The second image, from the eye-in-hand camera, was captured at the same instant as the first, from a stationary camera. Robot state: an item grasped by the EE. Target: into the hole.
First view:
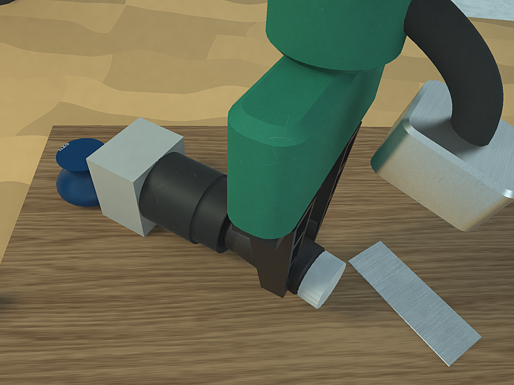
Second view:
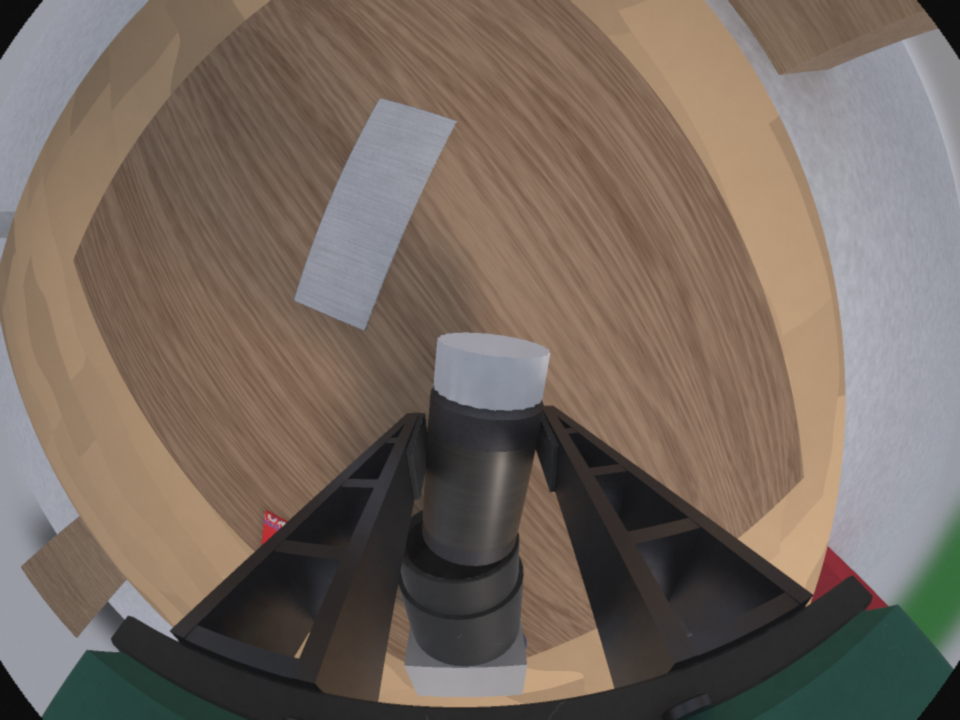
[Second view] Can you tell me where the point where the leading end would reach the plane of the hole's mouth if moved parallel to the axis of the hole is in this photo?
(469, 546)
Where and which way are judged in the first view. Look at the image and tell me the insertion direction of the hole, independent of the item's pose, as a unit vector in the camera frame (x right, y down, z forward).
[-0.87, -0.40, 0.29]
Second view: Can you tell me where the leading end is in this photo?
(468, 536)
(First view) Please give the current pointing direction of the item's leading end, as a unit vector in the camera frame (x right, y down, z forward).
[-0.79, -0.49, 0.38]
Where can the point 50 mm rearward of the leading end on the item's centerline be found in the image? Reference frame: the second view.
(488, 390)
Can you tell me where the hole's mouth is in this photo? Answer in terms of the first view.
(235, 221)
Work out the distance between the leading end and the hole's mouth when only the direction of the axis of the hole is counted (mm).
4.5 mm
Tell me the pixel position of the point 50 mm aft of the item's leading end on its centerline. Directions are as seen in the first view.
(312, 273)
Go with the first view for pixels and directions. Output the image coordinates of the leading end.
(239, 224)
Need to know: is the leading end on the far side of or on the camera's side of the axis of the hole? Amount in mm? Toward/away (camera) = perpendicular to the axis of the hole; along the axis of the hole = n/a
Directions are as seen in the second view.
Camera's side, 5.3 mm
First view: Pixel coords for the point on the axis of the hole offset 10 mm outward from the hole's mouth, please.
(250, 228)
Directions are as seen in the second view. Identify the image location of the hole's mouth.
(456, 536)
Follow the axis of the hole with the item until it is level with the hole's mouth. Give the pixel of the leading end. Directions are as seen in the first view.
(232, 221)
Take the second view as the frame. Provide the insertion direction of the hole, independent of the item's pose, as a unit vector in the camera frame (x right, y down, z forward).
[0.03, 0.97, 0.24]
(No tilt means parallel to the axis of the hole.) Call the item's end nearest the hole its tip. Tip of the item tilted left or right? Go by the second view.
Left
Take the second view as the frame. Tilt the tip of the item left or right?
Right
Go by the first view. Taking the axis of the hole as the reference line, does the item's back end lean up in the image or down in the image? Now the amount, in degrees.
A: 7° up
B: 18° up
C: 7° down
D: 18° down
C
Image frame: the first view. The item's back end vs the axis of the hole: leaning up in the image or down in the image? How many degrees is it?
Down, 7°
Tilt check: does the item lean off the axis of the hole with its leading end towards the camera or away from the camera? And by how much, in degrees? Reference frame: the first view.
Away, 5°
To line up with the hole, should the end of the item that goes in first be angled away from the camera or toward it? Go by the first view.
toward
